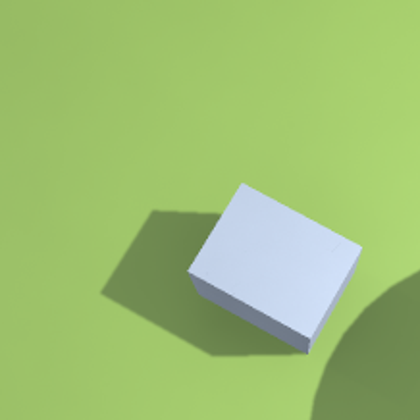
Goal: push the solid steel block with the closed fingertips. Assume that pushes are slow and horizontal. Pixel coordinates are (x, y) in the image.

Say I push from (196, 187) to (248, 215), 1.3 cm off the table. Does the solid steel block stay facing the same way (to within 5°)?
No.
